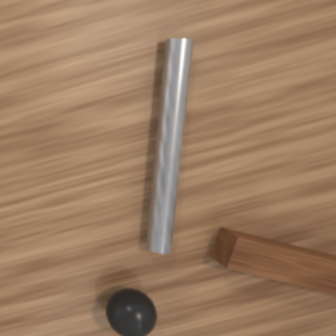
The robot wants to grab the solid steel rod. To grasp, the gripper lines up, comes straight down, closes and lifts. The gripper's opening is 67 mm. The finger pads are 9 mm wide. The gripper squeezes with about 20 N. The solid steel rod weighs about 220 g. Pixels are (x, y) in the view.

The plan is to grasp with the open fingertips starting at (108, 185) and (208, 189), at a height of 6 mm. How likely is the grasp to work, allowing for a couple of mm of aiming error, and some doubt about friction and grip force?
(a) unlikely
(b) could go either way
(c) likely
c
